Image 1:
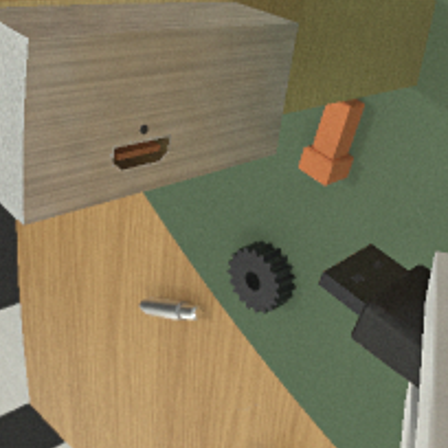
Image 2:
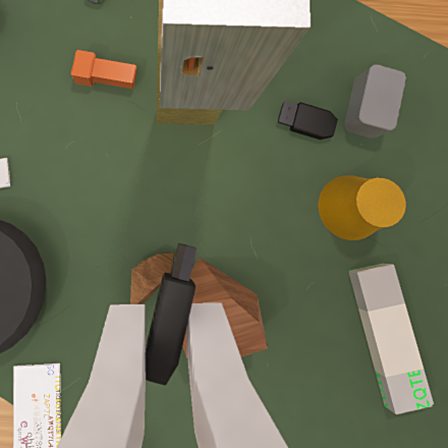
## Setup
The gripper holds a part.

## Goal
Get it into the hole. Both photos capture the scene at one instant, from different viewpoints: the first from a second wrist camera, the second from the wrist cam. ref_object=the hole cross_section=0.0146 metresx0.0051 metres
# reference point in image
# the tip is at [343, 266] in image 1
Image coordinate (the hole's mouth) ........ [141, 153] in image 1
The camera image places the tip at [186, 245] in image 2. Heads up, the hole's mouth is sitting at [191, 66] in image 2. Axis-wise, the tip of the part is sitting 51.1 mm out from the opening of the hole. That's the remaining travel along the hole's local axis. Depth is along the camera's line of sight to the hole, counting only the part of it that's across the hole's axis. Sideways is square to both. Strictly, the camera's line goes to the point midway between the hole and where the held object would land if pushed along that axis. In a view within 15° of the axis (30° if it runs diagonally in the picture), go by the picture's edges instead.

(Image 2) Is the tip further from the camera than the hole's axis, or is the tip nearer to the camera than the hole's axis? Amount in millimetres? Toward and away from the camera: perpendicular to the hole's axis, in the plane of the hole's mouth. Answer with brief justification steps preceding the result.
Image 2: tip at [186, 245], hole at [191, 66]
Image 1: tip at [343, 266], hole at [141, 153]
Let g be the gap along the axis, d the offset away from image 2's camera, and s the offset to the right in image 2
s ≈ -0.6 mm
In image 2 it looks 48.0 mm out along the axis: 0.94 g + 0.35 d = 48.0
In image 1 it looks 0.1 mm across the axis (down is positive): -0.61 d - 0.79 s = 0.1
Solving: g = 50.8 mm, d = 0.6 mm
Answer: Further, 0.6 mm
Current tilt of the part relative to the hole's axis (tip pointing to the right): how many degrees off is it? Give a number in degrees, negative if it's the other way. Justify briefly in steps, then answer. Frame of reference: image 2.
Tip at [186, 245]
30 mm back along its center line: [160, 358]
If it were straight, that would be at [184, 361]
The difference has a component of 24.6 px to the left
At about 3.82 px/mm, that's 24.6 / 3.82 = 6.4 mm
Its tail end leans asin(6.4 / 30) = 12° that way, so its tip points to the right
Answer: +12
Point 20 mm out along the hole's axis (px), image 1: [207, 192]
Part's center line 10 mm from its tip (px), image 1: [391, 302]
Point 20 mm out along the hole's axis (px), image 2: [190, 133]
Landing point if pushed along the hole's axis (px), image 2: [189, 67]
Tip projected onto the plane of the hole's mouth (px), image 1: [144, 155]
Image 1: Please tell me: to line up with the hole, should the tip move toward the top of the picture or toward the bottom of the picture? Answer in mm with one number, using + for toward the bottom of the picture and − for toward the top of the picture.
-0.1
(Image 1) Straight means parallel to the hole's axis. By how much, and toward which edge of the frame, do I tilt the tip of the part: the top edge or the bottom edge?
10° toward the bottom edge
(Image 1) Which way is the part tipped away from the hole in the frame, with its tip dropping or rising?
rising
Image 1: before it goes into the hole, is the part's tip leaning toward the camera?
yes
